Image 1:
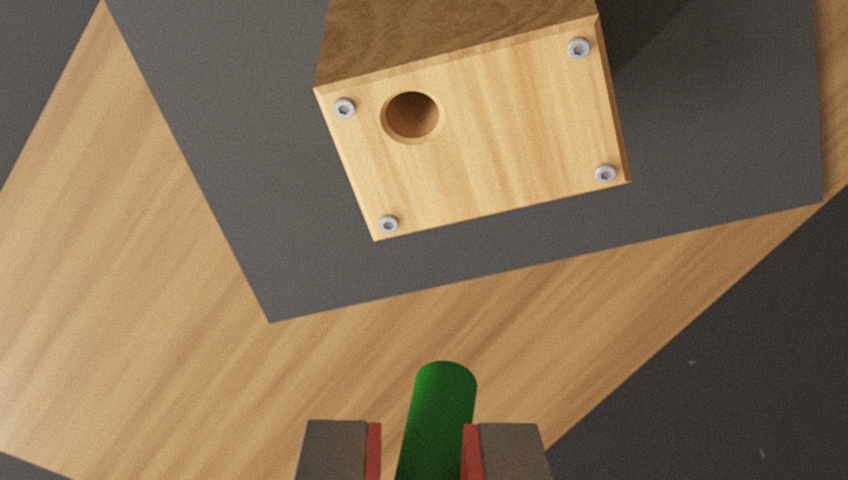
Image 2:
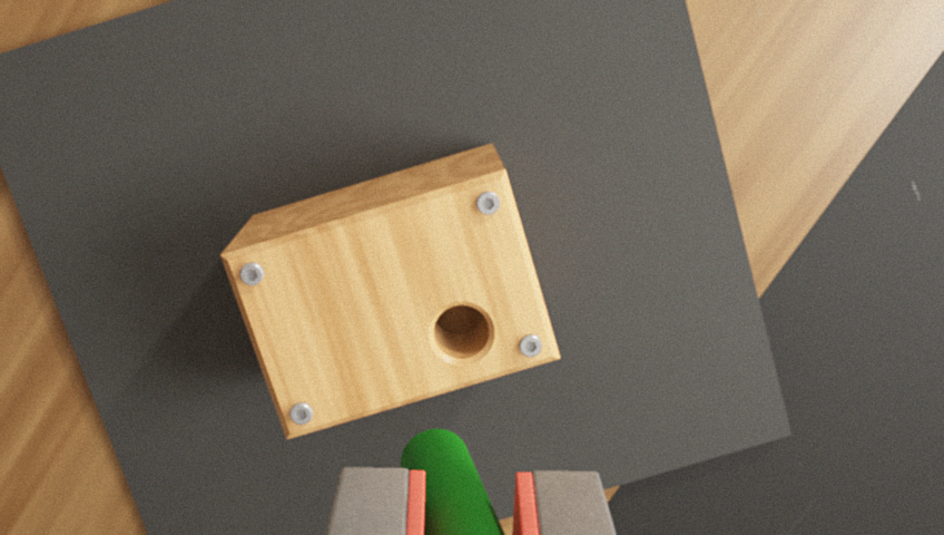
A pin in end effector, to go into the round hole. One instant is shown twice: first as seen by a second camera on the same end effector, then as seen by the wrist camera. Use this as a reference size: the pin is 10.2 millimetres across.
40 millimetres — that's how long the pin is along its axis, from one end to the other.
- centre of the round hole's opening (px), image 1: [412, 117]
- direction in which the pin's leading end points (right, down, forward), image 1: [0.14, -0.59, 0.80]
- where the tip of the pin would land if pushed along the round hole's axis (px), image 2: [431, 316]
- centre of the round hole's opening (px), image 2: [461, 333]
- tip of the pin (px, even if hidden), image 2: [433, 457]
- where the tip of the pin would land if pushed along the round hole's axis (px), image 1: [441, 132]
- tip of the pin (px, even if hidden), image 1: [447, 378]
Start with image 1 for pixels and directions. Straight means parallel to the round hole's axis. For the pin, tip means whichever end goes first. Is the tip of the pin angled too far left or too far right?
Too far right
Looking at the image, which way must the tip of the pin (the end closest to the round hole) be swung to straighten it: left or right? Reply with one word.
left
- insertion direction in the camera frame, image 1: [0.00, -0.60, 0.80]
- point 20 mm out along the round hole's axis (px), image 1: [411, 166]
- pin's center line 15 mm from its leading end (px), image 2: [449, 501]
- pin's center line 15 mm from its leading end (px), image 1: [435, 447]
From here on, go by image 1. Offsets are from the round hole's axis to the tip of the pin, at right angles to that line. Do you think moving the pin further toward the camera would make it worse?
No
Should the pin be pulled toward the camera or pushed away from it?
pulled
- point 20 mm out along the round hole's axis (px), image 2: [464, 362]
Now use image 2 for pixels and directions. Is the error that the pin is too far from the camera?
No
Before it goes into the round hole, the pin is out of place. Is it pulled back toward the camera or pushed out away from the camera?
Pulled back
